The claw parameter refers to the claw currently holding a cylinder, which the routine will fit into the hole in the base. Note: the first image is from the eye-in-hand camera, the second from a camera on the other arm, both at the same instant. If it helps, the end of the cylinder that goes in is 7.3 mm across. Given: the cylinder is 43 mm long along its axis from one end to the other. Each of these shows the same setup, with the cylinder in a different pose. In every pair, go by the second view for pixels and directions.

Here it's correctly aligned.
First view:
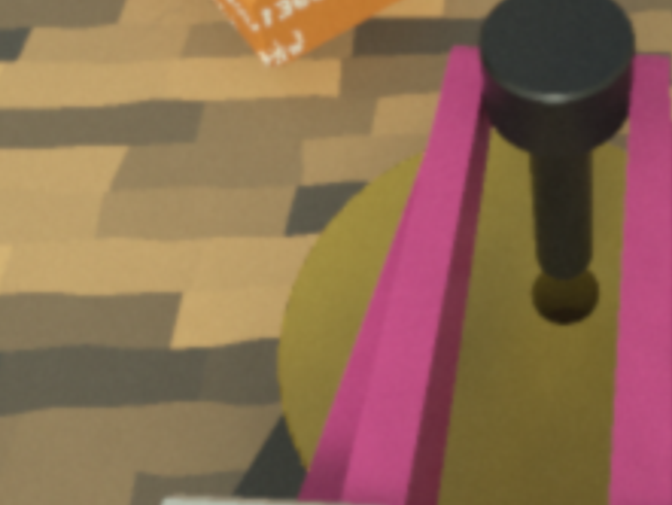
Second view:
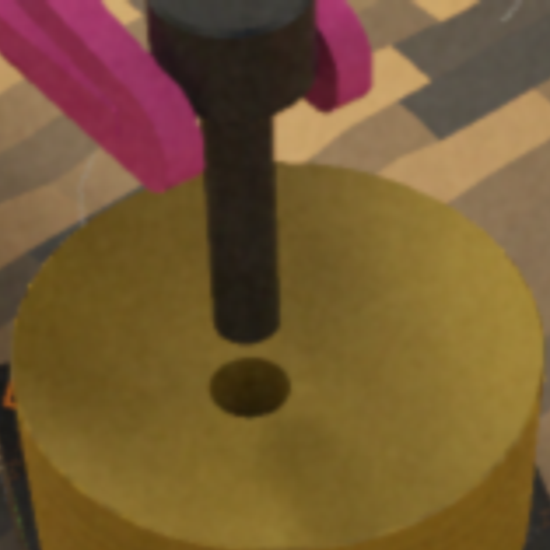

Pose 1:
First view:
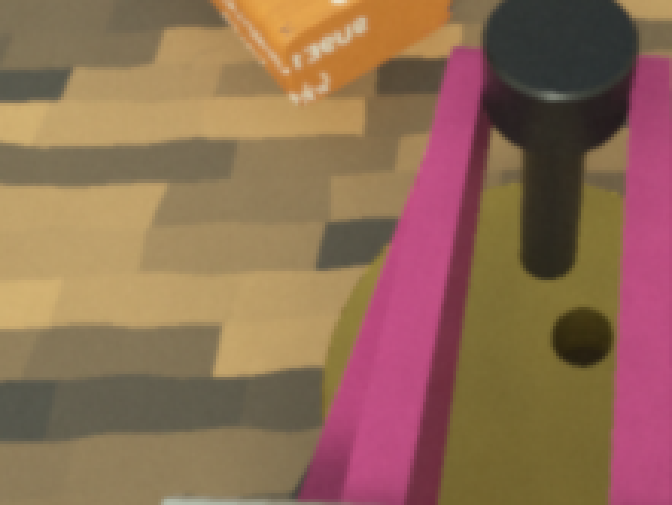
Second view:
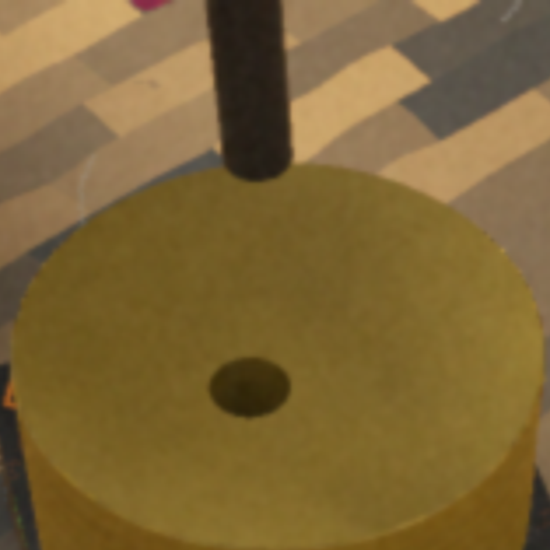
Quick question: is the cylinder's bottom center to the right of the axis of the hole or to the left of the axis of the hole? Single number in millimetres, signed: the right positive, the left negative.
2

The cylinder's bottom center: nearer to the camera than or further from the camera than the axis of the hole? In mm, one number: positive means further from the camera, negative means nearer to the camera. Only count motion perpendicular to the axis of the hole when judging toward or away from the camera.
4

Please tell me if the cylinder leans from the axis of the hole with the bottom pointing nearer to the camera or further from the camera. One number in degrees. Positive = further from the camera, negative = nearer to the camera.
3

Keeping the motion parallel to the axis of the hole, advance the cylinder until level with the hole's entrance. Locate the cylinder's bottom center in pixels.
(265, 357)

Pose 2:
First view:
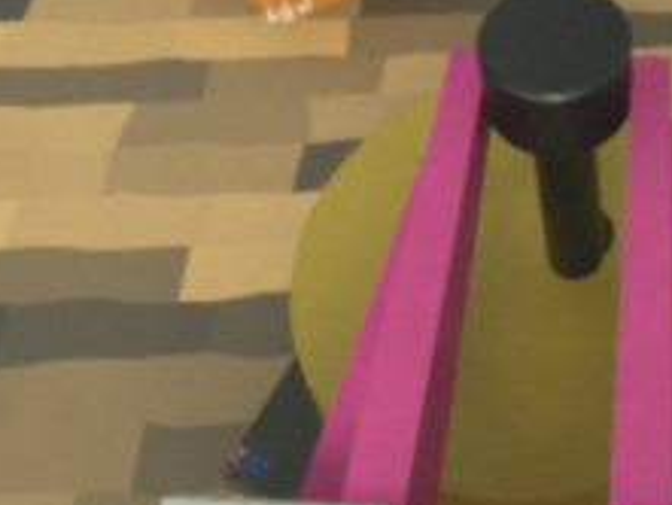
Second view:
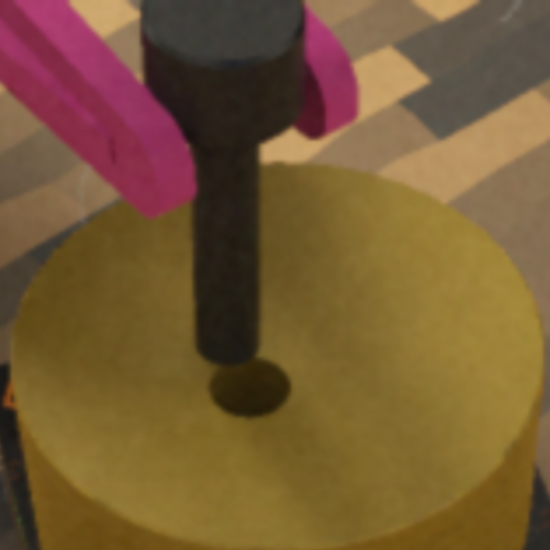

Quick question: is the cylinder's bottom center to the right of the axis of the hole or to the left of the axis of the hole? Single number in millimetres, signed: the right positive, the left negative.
-2

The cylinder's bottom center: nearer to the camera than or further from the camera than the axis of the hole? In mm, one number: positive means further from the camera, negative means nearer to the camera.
4

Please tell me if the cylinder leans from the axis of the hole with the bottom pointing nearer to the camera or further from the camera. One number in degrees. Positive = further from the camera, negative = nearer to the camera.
-1

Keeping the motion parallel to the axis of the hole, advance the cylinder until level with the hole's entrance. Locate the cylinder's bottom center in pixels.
(228, 361)

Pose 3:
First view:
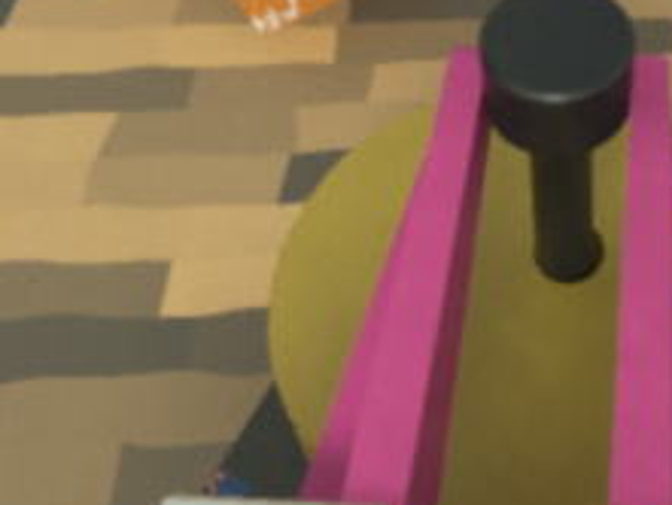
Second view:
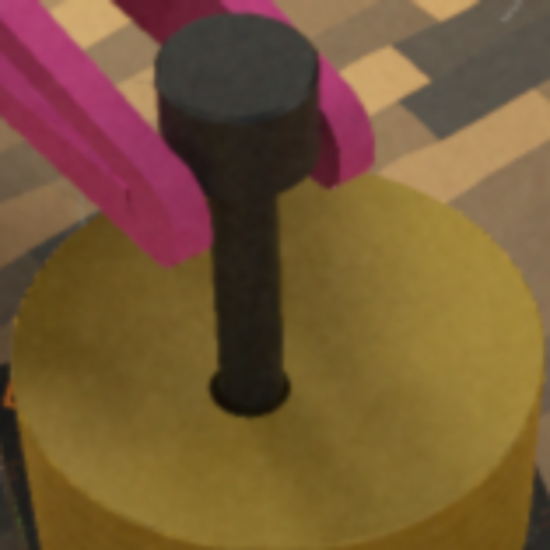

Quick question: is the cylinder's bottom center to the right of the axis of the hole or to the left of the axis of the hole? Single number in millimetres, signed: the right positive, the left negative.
0

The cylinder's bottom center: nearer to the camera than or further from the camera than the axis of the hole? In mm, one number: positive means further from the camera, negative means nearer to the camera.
1

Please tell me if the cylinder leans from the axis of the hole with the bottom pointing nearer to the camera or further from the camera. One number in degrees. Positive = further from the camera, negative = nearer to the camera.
0

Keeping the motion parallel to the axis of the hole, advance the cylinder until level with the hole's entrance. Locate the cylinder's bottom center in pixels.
(252, 382)

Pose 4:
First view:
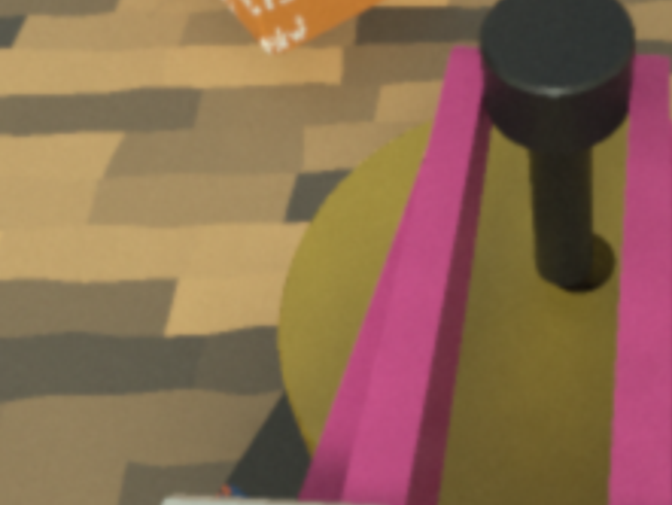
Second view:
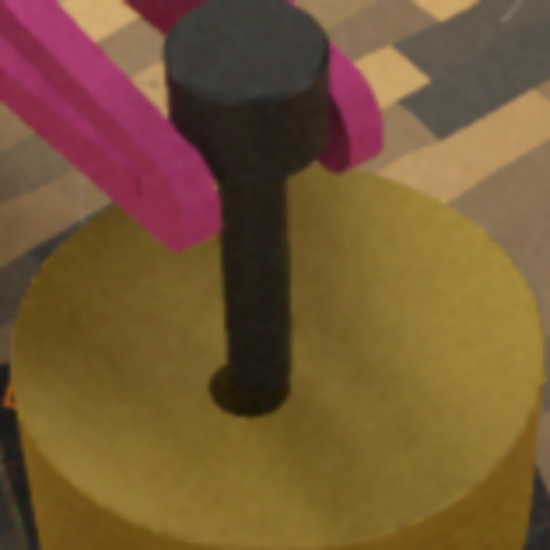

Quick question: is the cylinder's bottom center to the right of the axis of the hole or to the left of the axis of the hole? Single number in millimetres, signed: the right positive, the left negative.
1

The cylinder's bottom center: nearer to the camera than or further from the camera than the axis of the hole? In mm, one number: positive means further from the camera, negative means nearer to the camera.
2

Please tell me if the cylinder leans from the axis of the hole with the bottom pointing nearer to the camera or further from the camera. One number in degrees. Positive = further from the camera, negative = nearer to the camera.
0

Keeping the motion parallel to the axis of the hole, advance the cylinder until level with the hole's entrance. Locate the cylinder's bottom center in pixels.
(260, 375)

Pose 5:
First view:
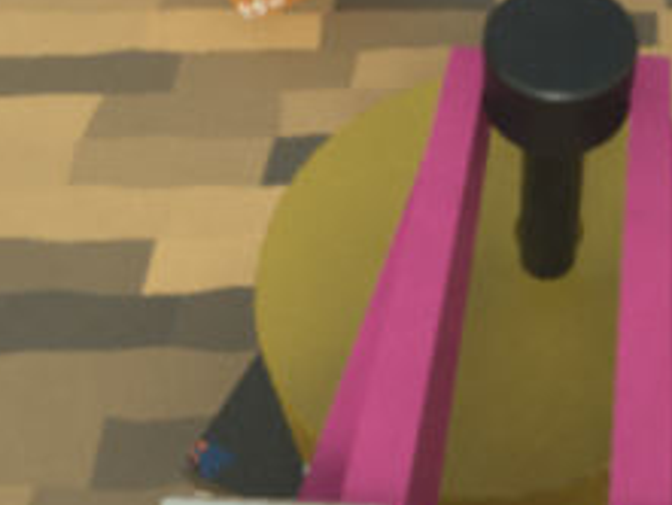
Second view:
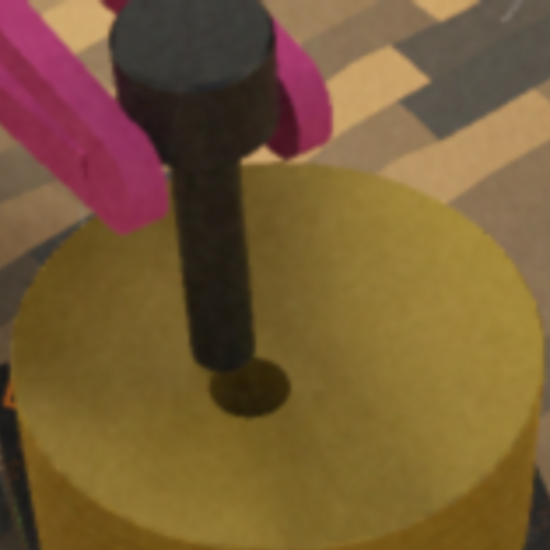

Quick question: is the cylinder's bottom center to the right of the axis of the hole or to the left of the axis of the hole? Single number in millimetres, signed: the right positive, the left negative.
-3

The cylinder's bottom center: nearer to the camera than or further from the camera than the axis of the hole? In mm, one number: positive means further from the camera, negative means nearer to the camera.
4

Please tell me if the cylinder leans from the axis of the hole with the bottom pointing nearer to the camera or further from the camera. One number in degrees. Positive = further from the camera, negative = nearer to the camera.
1

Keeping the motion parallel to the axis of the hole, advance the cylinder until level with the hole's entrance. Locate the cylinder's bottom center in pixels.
(224, 362)
